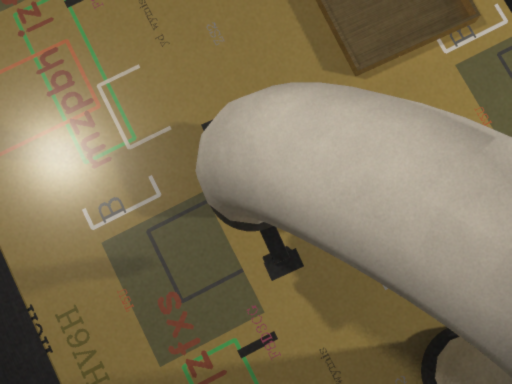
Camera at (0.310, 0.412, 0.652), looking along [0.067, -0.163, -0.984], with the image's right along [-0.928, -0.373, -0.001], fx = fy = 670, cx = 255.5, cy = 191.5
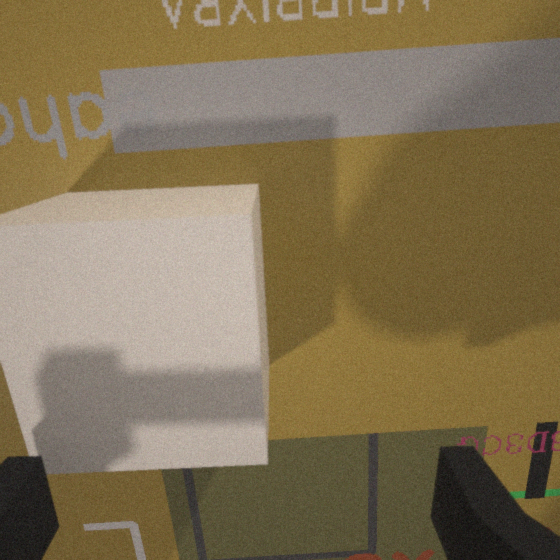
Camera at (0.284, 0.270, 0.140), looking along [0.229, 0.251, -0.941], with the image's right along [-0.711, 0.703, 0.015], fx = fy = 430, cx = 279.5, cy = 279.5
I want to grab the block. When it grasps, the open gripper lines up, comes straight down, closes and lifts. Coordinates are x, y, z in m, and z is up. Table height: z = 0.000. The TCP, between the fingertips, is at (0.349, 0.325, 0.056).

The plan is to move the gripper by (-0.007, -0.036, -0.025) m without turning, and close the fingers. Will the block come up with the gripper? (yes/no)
yes

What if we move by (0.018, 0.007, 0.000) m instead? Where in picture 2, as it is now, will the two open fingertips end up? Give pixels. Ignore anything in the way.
(32, 545) and (396, 536)
